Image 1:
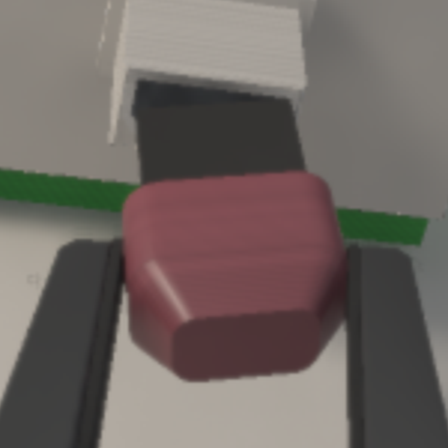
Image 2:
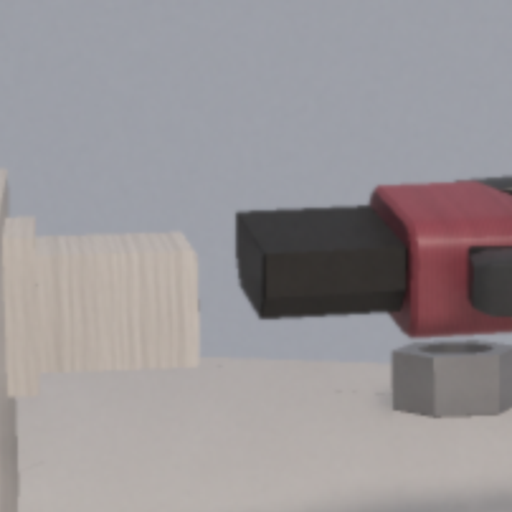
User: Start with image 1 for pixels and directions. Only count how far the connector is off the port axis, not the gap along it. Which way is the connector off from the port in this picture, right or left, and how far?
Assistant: Right, 0.7 mm
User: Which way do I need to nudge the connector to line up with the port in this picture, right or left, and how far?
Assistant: Left, 0.7 mm
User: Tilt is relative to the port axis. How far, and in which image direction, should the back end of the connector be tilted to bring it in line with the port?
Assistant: 5° to the left
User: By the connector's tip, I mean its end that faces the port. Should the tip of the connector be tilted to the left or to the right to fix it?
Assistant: The tip should be tilted to the right.
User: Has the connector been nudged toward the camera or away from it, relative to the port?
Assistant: Toward it
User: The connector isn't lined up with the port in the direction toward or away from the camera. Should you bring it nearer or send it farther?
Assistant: Farther
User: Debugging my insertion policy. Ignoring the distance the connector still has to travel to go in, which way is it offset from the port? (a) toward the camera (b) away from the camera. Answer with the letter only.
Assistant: a
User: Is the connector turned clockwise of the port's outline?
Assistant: No.
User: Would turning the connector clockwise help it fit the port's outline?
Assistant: Yes.
